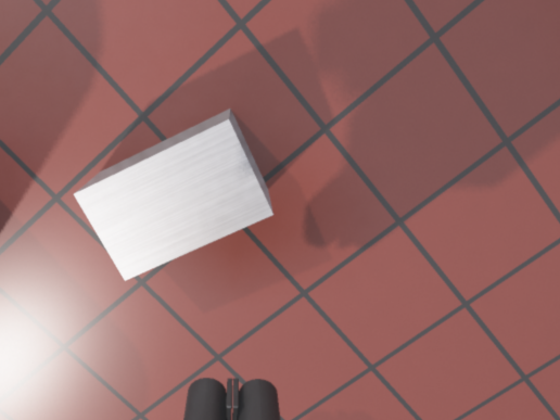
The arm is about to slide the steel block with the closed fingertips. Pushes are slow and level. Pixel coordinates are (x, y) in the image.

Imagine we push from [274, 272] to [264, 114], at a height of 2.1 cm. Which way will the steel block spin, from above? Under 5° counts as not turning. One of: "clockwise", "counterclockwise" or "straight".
counterclockwise

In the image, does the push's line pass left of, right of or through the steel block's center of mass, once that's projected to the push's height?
Right of it

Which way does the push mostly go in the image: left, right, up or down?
up
